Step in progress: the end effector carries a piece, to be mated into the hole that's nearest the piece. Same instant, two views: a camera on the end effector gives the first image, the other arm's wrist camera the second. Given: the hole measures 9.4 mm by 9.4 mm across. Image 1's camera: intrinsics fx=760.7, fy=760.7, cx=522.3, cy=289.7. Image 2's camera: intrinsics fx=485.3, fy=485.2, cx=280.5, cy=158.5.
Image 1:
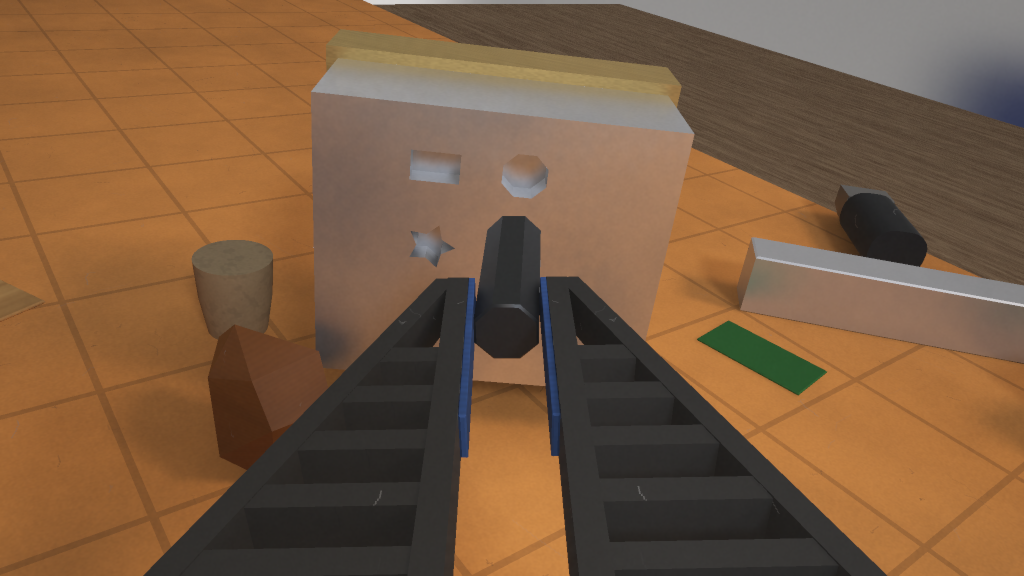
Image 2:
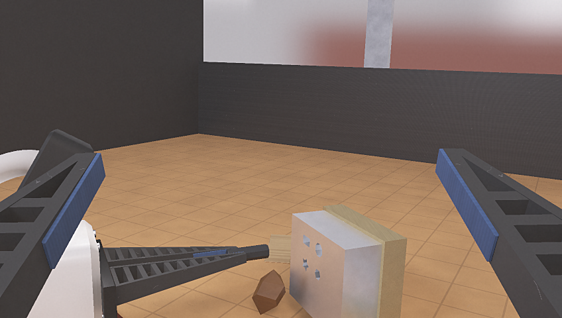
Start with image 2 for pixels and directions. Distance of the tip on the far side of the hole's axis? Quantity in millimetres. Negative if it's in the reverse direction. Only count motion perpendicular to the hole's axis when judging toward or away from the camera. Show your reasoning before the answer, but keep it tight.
Image 2: tip at [267, 250], hole at [318, 250]
Image 1: tip at [514, 239], hole at [525, 176]
Let g be the gap along the axis, d the offset away from image 2's camera, and s the offset downward in image 2
s ≈ -4.4 mm
In image 2 it looks 33.6 mm out along the axis: 0.89 g + 0.46 d = 33.6
In image 1 it looks -2.5 mm across the axis (right is positive): -0.97 d + 0.24 s = -2.5
Solving: g = 37.0 mm, d = 1.5 mm
Answer: 1.5

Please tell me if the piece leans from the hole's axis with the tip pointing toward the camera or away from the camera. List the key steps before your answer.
If it were straight, the piece would be seen about 68° from end-on
It's seen about 72° from end-on
Its tail end leans 72 - 68 = 4° away from the camera, so its tip points toward the camera
Answer: toward

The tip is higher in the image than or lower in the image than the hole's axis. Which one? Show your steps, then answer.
Tip at [267, 250], hole at [318, 250]
Gap along the axis ≈ 37.1 mm
Pushed straight in, it lands at [316, 243]
Its miss has a component of 6.5 px up in the image
Scale that way ≈ 1.47 px/mm
Offset = 6.5 / 1.47 = 4.4 mm
Answer: higher
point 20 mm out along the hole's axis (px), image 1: [527, 216]
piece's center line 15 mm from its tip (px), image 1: [510, 285]
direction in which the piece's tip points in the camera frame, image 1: [0.03, -0.51, 0.86]
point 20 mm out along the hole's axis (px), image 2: [292, 253]
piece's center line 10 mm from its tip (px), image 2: [253, 252]
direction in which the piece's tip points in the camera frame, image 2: [0.93, -0.06, 0.36]
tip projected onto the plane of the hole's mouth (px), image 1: [511, 159]

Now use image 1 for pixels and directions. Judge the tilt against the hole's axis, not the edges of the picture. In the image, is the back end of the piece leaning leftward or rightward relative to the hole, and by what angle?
Leftward, 3°

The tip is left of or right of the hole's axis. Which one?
left

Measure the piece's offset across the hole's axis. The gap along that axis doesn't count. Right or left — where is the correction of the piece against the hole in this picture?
Right
